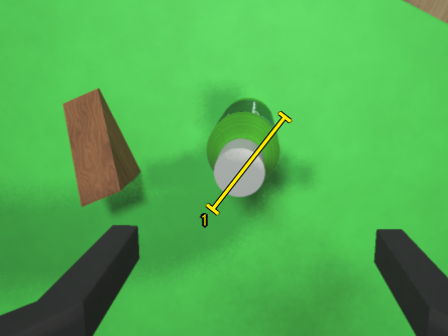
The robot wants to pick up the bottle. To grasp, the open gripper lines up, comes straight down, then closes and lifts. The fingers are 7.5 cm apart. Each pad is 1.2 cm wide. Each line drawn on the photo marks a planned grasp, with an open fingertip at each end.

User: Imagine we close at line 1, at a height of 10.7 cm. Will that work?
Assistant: Yes.
